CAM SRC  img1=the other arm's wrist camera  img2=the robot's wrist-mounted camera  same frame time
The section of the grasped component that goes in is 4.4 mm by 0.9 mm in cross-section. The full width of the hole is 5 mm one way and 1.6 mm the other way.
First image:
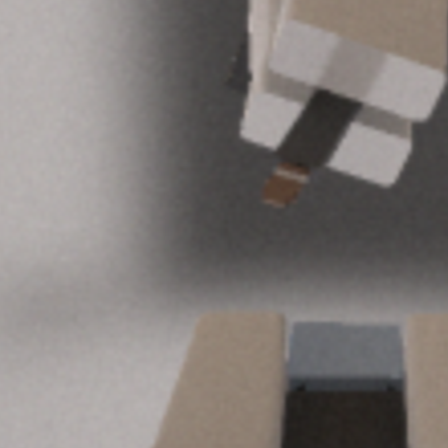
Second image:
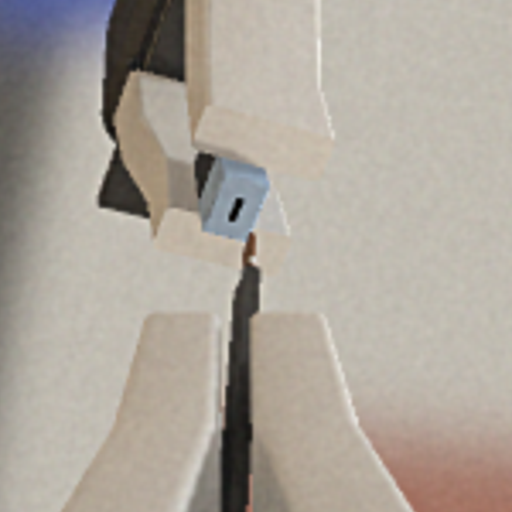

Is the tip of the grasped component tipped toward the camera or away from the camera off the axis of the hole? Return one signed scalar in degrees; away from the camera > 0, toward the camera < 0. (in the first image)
5
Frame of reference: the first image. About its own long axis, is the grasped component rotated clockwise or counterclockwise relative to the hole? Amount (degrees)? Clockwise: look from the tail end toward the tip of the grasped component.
Can't tell exactly from this view: probably between 6 degrees clockwise and 25 degrees counterclockwise. A closer look or another angle would help.
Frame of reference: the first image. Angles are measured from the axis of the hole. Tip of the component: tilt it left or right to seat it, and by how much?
Right by 18°
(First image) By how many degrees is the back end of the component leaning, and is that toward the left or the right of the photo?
18°, toward the right.
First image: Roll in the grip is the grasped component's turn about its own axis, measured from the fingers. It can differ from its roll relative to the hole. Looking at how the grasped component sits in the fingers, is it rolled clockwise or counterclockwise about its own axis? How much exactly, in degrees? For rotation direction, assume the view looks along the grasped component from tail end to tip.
Hard to tell from this view: probably between 32 degrees clockwise and 1 degree clockwise. A closer look or another angle would help.
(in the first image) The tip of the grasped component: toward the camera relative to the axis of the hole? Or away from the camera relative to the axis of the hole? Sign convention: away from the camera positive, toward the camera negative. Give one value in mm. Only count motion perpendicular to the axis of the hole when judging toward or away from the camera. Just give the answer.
-3
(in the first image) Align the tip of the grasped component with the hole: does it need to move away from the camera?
Yes
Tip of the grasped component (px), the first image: (273, 202)
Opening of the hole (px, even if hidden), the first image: (345, 351)
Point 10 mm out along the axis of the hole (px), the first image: (346, 290)
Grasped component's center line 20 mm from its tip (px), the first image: (327, 116)
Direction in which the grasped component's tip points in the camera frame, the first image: [-0.31, 0.44, -0.84]
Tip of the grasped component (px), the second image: (249, 237)
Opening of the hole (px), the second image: (236, 209)
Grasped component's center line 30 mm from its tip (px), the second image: (236, 439)
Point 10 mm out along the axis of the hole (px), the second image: (242, 245)
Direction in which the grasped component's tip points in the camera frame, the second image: [0.07, -0.62, 0.78]
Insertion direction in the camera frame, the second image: [-0.10, -0.38, 0.92]
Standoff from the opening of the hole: 22 mm
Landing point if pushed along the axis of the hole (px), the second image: (234, 158)
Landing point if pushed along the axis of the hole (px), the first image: (260, 323)
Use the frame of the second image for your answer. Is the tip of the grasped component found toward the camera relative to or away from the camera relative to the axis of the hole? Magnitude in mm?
Toward, 10 mm
